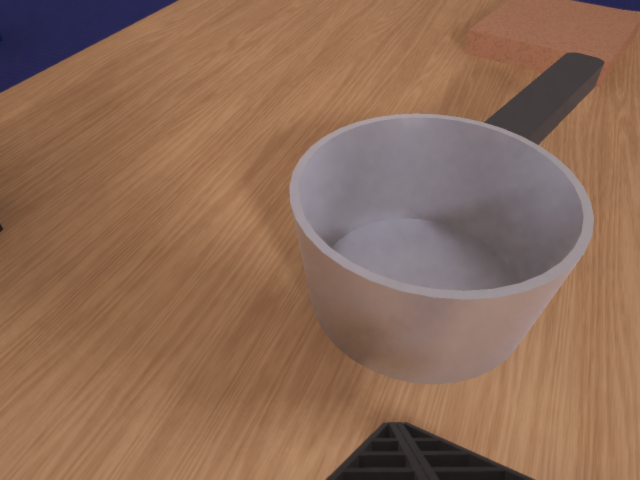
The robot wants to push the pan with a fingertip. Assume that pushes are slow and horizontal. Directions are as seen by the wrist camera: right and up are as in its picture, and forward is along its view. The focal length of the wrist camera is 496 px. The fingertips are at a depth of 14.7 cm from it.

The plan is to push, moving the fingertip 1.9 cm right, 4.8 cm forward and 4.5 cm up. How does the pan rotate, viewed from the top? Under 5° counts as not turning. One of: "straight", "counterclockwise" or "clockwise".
straight

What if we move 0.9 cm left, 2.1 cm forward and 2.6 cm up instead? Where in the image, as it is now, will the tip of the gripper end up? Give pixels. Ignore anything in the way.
(359, 346)

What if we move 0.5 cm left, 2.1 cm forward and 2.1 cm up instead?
(369, 359)

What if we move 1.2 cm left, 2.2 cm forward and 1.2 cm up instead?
(350, 385)
